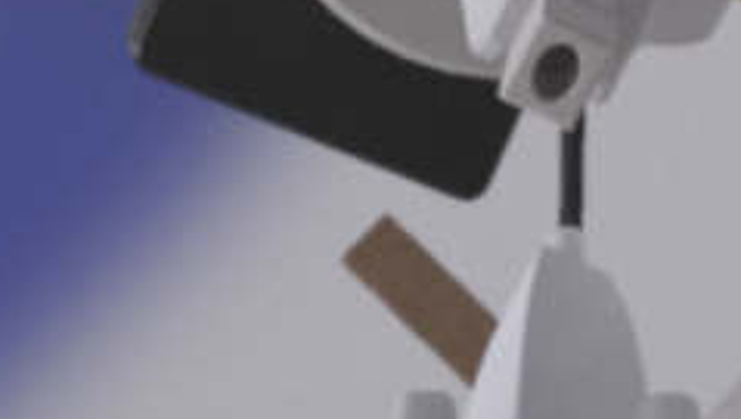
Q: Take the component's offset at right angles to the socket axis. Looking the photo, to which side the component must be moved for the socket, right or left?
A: Left
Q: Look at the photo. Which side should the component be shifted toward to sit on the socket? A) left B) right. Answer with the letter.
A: A
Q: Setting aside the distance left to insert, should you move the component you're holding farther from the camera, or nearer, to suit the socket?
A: Nearer
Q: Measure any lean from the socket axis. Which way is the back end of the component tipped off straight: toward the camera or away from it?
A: The back end is tipped toward the camera.
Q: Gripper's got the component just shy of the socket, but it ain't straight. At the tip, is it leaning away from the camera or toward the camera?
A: Away
